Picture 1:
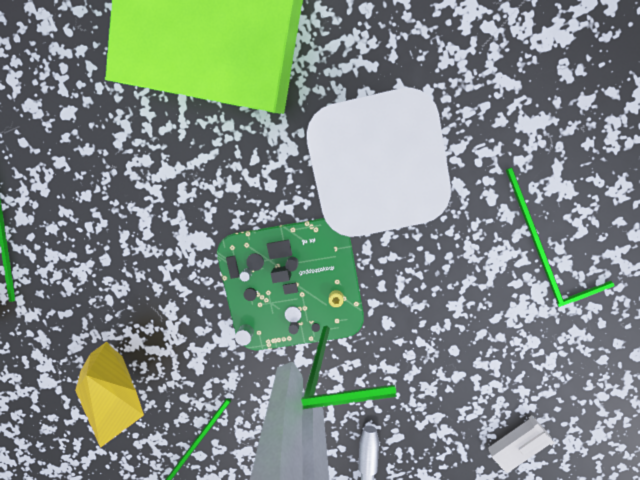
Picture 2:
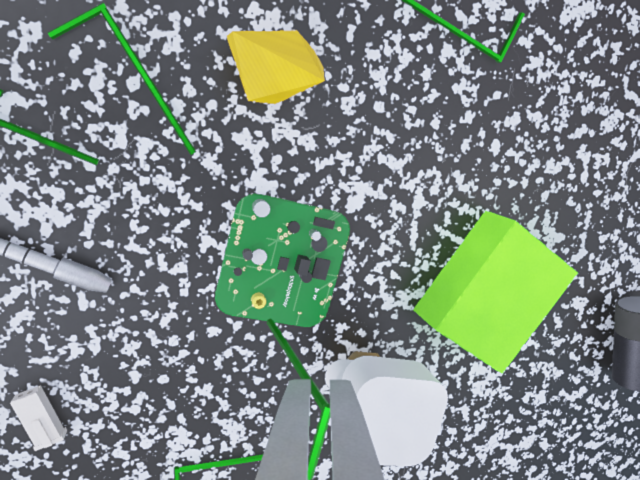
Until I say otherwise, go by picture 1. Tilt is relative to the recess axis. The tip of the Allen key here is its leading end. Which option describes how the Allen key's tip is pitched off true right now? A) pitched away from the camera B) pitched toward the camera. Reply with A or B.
A

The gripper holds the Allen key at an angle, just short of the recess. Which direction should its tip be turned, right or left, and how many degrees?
Left, 2 degrees

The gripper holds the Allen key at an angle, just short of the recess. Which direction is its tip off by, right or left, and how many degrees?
Right, 2 degrees

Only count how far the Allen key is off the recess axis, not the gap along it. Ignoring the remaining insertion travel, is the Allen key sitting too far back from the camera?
Yes.

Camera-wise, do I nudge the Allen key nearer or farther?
nearer

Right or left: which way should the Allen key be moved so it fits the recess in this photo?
right

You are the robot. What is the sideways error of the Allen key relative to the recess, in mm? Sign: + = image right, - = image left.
-2.9 mm
